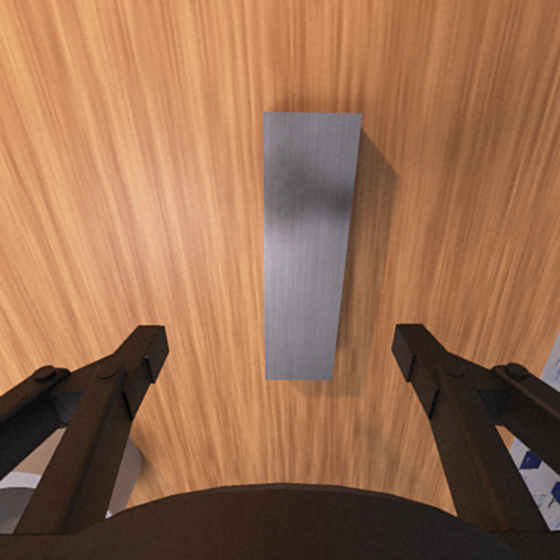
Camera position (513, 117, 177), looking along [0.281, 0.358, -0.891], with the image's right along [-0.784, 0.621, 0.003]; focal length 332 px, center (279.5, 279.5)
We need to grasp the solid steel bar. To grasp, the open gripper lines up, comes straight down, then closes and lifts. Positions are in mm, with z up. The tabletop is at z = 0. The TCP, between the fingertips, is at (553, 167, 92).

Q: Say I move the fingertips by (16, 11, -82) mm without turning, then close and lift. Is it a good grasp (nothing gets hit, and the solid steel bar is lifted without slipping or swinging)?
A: No

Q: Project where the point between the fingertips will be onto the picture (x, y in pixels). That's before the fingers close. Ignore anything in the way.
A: (269, 274)

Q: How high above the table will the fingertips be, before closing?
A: 10 mm
